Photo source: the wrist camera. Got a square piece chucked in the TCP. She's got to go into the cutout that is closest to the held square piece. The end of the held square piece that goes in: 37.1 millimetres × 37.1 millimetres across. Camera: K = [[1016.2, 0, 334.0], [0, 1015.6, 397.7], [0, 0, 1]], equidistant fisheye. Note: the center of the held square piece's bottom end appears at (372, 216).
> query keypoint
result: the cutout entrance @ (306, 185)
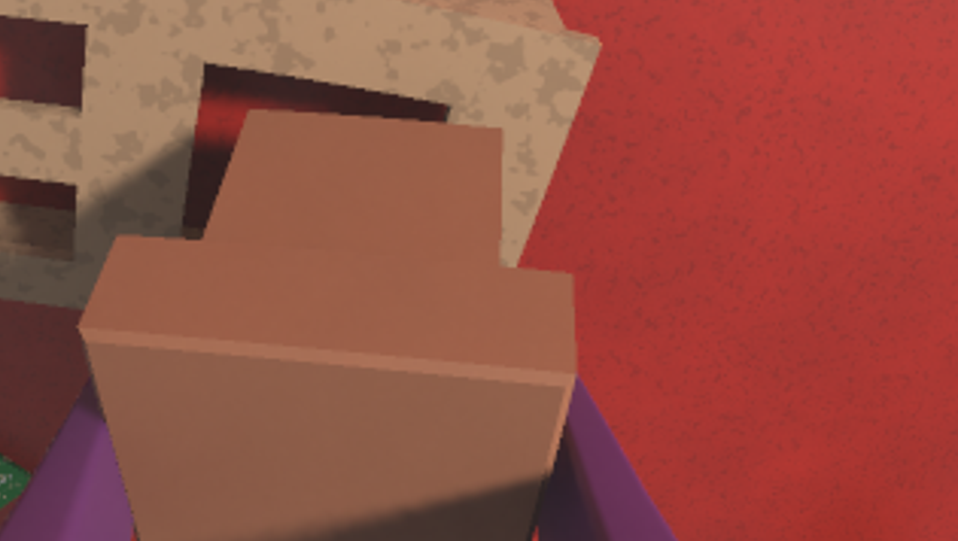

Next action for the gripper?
Tilt the square piece's back end 8 deg to the right and 4 deg nearer to the camera, pivoting on its leading end. Roll it 11 deg clockwise, as seen from its back end. Shift the square piece 10.3 mm to the left and 2.2 mm nearer to the camera. Then guide it straight in.
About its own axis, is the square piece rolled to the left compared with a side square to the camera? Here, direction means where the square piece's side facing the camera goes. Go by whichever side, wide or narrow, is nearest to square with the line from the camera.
Yes
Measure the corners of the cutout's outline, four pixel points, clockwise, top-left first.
(204, 62), (452, 105), (394, 292), (177, 259)
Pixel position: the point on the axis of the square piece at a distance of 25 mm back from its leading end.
(353, 327)
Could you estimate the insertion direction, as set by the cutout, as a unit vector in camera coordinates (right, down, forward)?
[0.00, -0.71, 0.70]
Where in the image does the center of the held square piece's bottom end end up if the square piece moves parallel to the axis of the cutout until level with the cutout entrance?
(371, 196)
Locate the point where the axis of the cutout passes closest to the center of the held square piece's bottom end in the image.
(306, 204)
